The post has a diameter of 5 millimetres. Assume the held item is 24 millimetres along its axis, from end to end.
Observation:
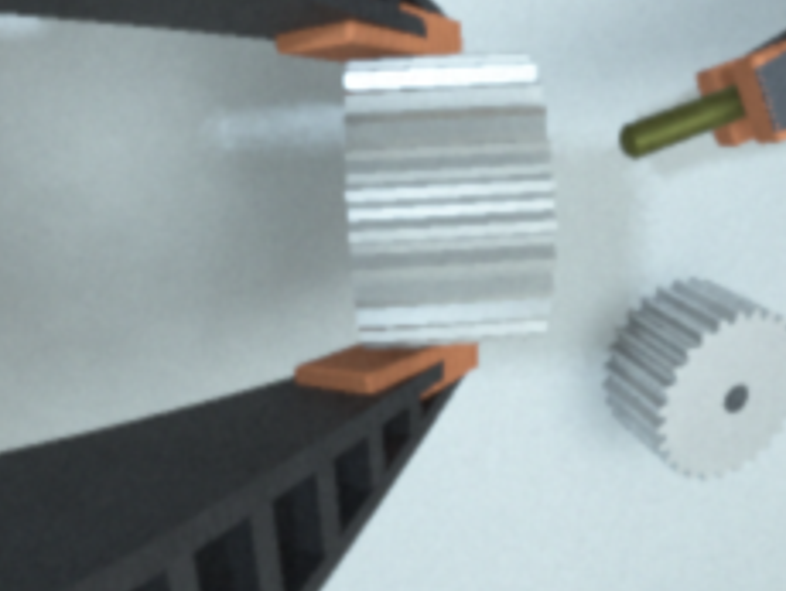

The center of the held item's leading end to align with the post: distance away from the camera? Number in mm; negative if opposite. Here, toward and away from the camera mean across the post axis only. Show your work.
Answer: Leading end at (528, 194), post at (622, 144)
Gap along the axis ≈ 13.1 mm
Pushed straight on, it lands at (612, 163)
Its miss has a component of 16.0 px away from the camera
Scale that way ≈ 2.34 px/mm
Offset = 16.0 / 2.34 = 6.8 mm
Answer: -6.8

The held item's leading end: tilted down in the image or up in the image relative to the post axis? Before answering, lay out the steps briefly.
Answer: Leading end at (528, 194)
20 mm back along its center line: (383, 202)
If it were straight, that would be at (391, 243)
The difference has a component of 41.4 px up in the image
At about 7.33 px/mm, that's 41.4 / 7.33 = 5.6 mm
Its rear end leans asin(5.6 / 20) = 16° that way, so its leading end points down in the image
Answer: down

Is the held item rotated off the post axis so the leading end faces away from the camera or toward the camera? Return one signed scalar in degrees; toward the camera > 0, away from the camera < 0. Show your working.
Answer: If it were straight, the held item would be seen about 78° from end-on
It's seen about 81° from end-on
Its rear end leans 81 - 78 = 3° away from the camera, so its leading end points toward the camera
Answer: 3
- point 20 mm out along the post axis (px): (484, 195)
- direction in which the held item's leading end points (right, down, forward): [1.00, -0.05, 0.02]
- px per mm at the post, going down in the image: 7.5
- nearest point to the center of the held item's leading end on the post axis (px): (533, 177)
